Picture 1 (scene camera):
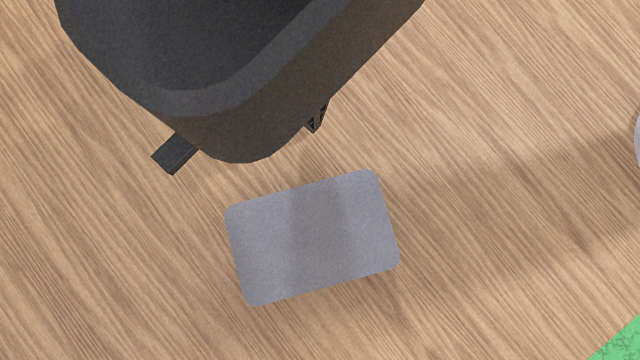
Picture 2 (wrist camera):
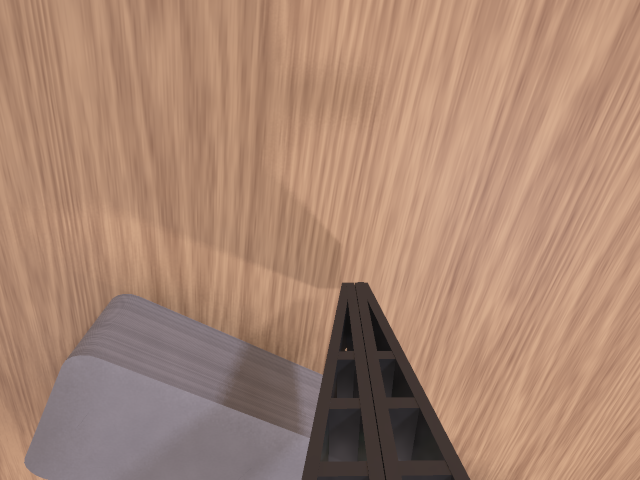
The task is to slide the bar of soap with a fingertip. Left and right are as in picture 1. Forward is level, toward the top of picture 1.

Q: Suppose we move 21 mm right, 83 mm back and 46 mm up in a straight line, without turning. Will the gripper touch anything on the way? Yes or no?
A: No
